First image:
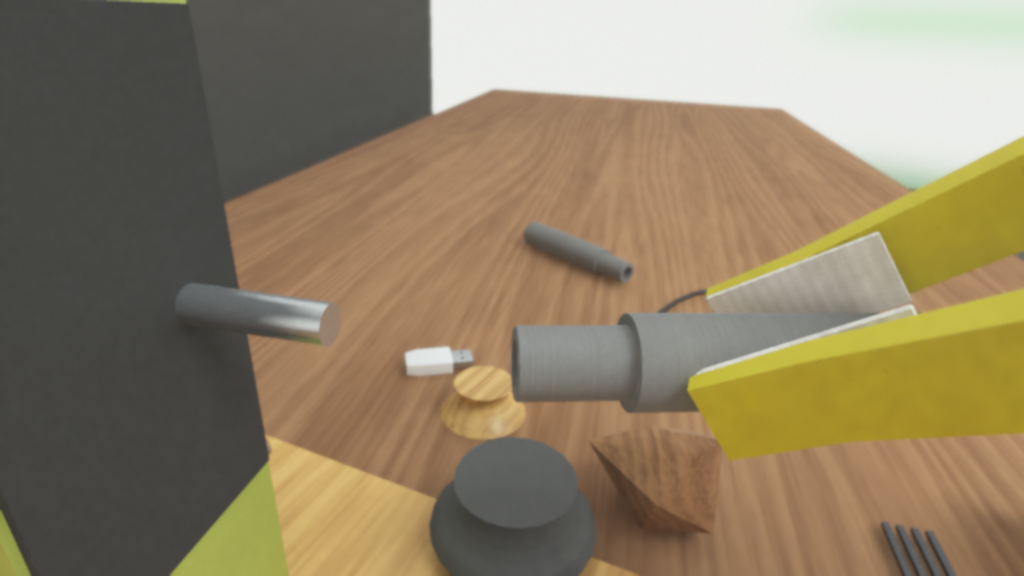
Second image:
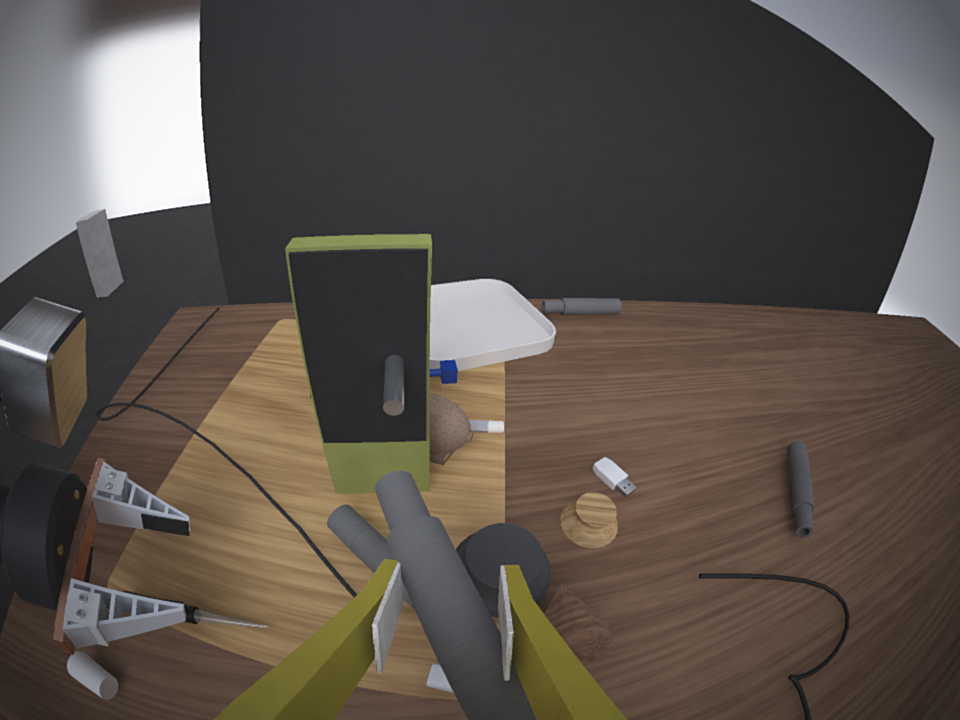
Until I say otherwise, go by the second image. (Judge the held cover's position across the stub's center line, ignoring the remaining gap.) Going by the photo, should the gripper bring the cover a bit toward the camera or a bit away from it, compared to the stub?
A bit toward the camera, 3 mm.
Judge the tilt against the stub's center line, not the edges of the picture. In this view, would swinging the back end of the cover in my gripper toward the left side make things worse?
No
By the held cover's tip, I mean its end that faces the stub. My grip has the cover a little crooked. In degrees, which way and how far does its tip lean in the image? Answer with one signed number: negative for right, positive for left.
17°
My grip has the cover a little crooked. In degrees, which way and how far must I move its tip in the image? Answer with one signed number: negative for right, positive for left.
-17°
